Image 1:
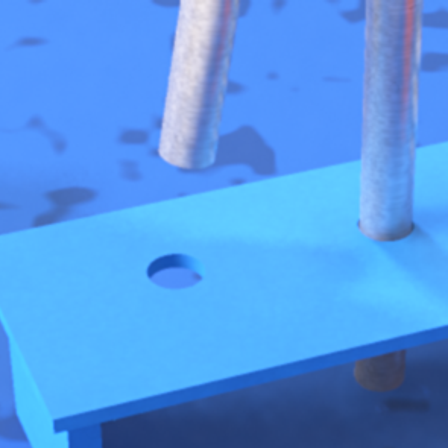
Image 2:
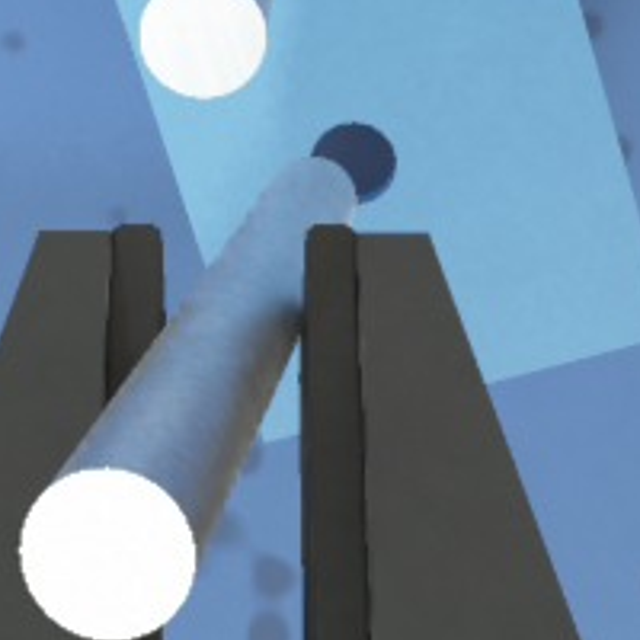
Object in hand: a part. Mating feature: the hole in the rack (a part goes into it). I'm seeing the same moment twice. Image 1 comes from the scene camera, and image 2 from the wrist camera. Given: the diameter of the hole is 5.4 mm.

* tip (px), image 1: [187, 154]
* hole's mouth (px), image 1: [176, 271]
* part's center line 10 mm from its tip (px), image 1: [202, 54]
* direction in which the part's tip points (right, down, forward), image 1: [-0.21, 0.79, 0.58]
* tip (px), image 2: [312, 200]
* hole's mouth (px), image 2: [353, 163]
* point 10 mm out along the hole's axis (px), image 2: [353, 216]
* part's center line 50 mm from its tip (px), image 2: [183, 422]
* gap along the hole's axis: 11.3 mm
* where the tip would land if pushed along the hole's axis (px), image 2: [315, 141]
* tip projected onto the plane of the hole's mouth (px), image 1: [190, 255]
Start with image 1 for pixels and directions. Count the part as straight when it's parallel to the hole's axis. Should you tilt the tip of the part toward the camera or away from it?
away
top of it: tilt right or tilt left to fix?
left
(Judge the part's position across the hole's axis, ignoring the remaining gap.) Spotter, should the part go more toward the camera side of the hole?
Yes
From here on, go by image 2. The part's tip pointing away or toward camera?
away
